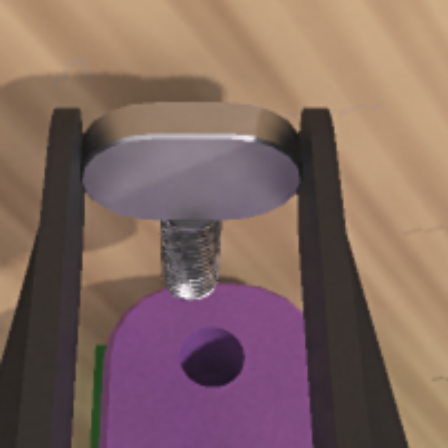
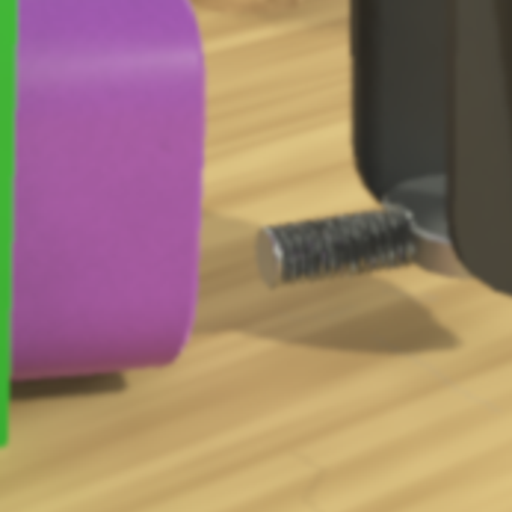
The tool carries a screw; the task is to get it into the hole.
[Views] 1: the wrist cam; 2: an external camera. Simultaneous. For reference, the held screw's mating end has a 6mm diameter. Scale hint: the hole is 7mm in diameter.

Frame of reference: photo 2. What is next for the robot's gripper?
Tilt the screw's back end 4.4 deg toward the bottom of the picture, pivoting on its leading end. Shift the screw 1.3 mm toward the top of the picture and 3.1 mm nearer to the camera. Then slide it straight in.
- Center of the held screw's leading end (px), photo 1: [190, 275]
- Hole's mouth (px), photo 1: [212, 356]
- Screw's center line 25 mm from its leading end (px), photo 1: [191, 136]
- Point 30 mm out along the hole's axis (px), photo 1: [218, 186]
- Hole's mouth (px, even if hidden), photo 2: [154, 251]
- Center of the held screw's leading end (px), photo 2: [265, 257]
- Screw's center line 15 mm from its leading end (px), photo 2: [415, 234]
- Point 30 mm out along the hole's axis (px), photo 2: [459, 228]
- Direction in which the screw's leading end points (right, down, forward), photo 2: [-0.94, 0.18, -0.28]
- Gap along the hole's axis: 11.8 mm
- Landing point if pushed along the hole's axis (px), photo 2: [144, 266]
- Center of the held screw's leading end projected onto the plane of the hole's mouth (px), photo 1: [189, 336]
